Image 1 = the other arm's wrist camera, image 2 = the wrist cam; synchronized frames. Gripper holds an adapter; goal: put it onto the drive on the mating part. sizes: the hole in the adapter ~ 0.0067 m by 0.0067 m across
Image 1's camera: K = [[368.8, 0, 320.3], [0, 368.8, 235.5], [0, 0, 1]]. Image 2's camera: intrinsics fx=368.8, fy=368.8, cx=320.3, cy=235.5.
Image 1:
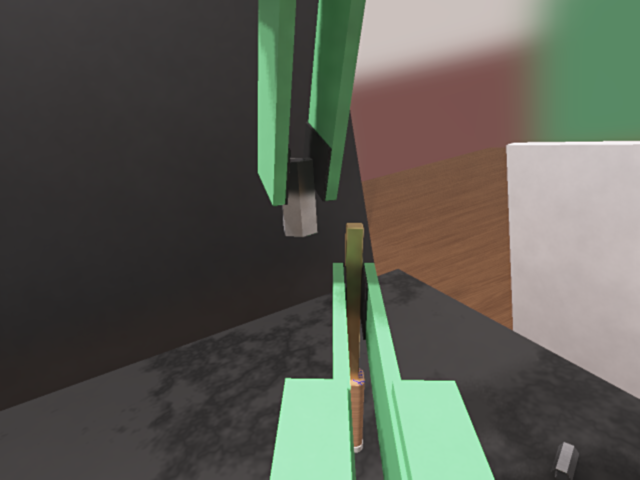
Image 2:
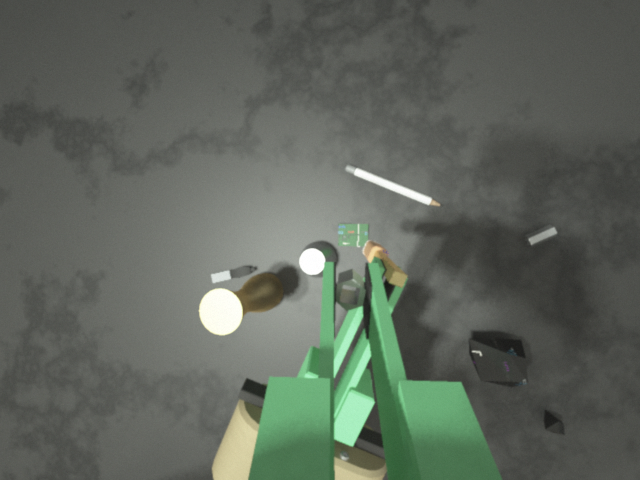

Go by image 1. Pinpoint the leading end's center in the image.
(300, 232)
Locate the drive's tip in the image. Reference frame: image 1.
(354, 225)
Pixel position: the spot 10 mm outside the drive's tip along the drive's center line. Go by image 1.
(355, 199)
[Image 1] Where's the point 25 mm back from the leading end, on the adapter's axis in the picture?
(294, 160)
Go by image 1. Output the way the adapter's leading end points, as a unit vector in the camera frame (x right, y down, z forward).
[0.06, 0.95, 0.32]
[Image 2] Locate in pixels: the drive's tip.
(398, 279)
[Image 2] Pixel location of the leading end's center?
(349, 282)
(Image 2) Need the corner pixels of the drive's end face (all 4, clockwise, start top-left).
(395, 271), (406, 276), (401, 287), (390, 282)
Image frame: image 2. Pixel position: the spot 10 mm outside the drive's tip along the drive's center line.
(402, 284)
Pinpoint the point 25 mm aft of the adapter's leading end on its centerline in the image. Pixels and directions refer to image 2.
(349, 294)
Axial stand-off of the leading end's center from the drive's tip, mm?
0.4 mm
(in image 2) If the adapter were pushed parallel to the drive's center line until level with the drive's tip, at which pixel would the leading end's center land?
(349, 282)
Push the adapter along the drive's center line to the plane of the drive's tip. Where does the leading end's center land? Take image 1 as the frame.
(300, 233)
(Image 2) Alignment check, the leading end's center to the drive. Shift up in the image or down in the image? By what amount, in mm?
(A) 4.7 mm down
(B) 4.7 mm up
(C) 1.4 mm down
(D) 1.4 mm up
D
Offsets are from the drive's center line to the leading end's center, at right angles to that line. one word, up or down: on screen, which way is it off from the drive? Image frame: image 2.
down
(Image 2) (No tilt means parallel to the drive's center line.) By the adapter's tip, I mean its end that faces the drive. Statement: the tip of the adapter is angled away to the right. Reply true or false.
true
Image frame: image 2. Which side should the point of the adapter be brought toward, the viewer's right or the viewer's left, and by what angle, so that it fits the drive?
The viewer's left, 3°
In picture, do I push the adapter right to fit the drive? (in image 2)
Yes
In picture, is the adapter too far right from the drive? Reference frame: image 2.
No
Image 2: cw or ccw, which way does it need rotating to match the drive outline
cw
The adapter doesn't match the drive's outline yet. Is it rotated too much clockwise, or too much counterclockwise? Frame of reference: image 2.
It's rotated too much counterclockwise.
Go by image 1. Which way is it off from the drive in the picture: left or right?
Left
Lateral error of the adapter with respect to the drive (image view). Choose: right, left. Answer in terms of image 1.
Left
